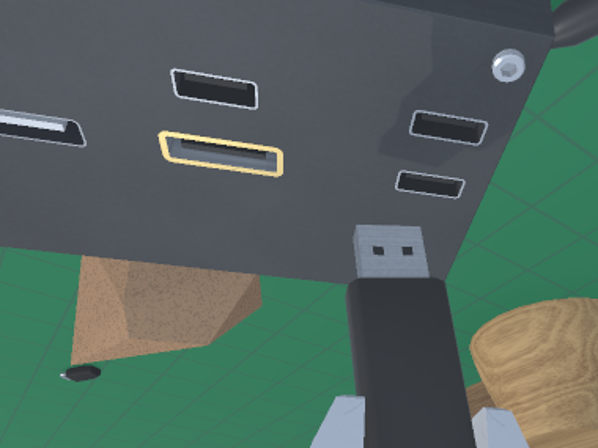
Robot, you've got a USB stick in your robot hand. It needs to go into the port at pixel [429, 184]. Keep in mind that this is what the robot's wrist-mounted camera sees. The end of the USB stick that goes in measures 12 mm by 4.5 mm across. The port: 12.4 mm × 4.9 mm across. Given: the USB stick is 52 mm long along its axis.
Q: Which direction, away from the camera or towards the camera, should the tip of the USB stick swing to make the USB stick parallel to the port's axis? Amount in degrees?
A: 2° away
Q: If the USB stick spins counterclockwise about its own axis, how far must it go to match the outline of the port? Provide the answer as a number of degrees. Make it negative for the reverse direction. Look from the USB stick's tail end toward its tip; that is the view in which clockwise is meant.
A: +2
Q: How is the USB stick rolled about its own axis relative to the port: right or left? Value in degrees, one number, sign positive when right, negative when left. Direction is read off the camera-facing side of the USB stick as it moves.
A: +2
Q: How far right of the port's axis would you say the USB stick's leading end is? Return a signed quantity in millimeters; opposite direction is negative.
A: -8
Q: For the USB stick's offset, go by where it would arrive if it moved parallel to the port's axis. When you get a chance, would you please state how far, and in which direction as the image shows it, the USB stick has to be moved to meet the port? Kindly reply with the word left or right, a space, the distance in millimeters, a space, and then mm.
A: right 8 mm
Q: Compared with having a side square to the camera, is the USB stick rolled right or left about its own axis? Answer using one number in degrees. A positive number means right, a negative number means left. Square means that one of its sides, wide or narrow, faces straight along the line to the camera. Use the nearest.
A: +16
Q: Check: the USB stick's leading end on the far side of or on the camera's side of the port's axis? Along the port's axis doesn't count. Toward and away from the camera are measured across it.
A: Camera's side
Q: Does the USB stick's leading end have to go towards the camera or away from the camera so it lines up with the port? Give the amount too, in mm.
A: 1 mm away
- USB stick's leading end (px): x=386, y=231
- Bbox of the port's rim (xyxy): [396, 171, 463, 197]
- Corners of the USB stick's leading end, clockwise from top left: x=356, y=223, x=420, y=225, x=415, y=239, x=352, y=238
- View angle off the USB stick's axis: 55°
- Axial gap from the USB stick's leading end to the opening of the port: 13 mm
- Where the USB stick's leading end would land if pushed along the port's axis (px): x=387, y=179
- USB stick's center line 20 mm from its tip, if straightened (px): x=384, y=327
